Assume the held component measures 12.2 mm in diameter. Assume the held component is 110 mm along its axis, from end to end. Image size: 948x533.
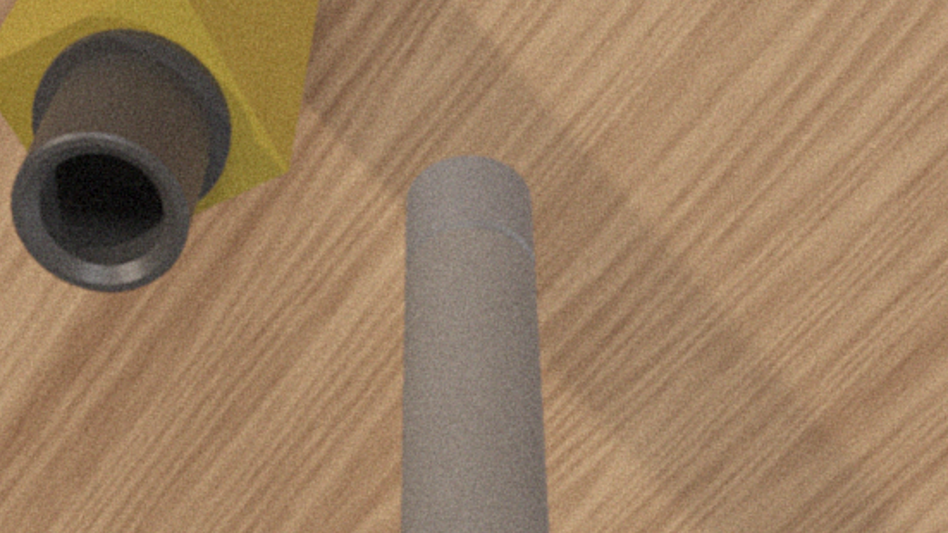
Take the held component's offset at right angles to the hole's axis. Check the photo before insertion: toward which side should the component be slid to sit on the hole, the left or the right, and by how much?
The left, 35.4 mm
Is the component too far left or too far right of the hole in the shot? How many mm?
Right, 35.4 mm
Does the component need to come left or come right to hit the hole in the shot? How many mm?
Left, 35.4 mm
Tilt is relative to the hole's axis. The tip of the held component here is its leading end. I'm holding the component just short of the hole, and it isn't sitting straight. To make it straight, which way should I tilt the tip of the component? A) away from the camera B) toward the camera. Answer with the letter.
A
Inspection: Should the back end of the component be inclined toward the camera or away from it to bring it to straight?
The back end should be inclined 15° toward the camera.
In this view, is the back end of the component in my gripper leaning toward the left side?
No
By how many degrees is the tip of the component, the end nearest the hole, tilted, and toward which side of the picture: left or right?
3° to the left
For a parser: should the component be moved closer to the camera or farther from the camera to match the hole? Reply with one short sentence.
It should be moved farther from the camera.
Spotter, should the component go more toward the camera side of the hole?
No
